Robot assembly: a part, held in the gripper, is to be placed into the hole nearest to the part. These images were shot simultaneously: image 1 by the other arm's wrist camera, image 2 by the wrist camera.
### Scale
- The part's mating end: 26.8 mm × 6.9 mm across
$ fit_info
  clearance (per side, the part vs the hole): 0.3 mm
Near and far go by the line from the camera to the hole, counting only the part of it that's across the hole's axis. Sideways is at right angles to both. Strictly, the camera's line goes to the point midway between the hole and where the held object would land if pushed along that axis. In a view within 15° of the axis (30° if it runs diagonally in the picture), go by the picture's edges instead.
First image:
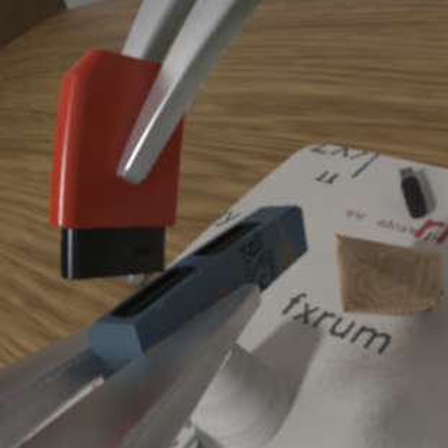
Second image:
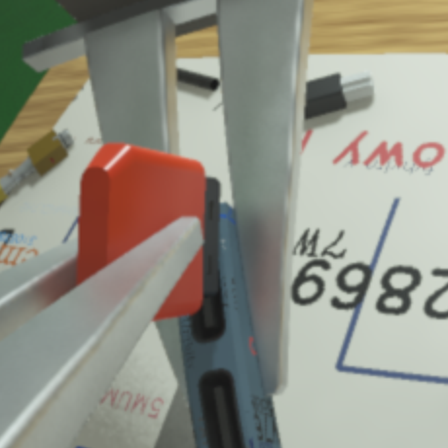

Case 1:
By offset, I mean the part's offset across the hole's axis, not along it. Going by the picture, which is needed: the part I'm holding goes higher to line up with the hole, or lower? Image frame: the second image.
lower
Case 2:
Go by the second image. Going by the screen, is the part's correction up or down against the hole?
The correction is down on the screen.
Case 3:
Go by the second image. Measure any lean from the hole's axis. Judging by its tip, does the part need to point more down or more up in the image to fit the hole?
down
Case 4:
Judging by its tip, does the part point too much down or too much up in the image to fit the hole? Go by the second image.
up
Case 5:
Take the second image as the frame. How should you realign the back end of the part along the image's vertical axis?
Tilt it up
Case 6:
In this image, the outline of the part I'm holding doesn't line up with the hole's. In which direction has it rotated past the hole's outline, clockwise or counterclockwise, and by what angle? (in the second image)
Clockwise, 16°.
